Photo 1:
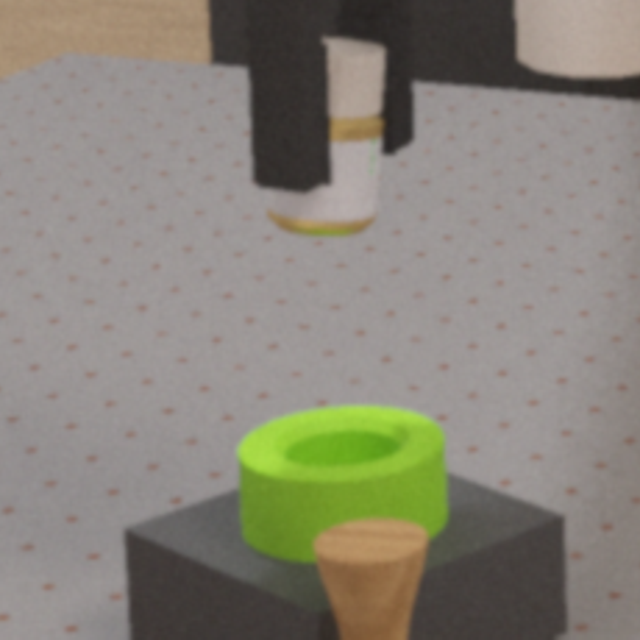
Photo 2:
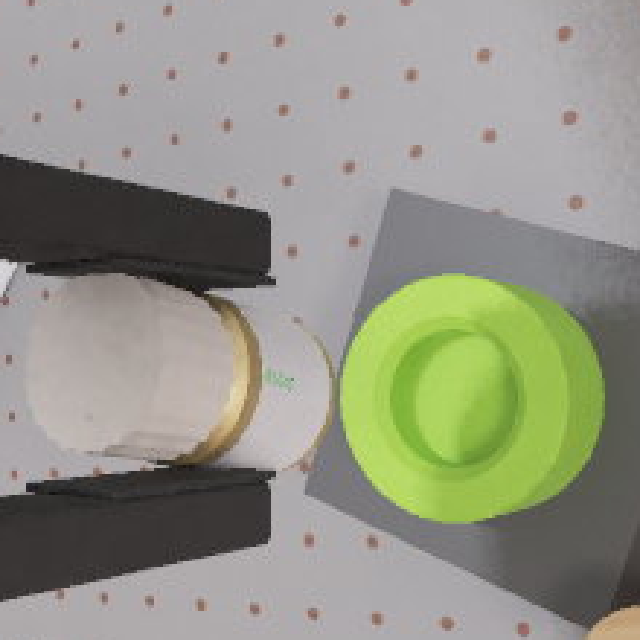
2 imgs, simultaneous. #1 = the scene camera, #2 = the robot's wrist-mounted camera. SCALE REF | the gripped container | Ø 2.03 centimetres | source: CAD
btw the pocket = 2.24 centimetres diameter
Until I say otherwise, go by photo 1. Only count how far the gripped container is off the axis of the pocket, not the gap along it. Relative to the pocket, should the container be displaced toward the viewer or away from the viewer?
Toward the viewer
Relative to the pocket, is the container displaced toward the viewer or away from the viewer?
Away from the viewer
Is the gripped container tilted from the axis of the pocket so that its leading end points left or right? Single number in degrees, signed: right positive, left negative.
-6
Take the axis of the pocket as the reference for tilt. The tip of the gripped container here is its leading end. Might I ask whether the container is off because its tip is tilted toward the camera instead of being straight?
Yes
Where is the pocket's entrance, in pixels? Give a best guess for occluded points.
(341, 441)
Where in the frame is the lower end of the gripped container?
(320, 227)
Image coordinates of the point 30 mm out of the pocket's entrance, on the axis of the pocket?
(336, 293)
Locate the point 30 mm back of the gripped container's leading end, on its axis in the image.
(331, 73)
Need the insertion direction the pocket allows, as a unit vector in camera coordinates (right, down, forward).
[0.00, 0.98, 0.19]
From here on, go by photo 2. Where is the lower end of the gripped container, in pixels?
(274, 397)
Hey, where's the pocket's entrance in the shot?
(445, 398)
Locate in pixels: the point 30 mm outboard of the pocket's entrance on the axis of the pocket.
(347, 402)
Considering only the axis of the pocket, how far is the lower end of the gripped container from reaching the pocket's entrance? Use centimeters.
4.25 cm
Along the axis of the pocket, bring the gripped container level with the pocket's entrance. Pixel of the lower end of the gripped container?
(426, 393)
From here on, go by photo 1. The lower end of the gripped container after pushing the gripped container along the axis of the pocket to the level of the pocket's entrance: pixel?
(329, 437)
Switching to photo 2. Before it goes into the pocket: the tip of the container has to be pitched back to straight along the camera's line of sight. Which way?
Toward the lens
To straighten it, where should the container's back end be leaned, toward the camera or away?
It should be leaned away from the camera.
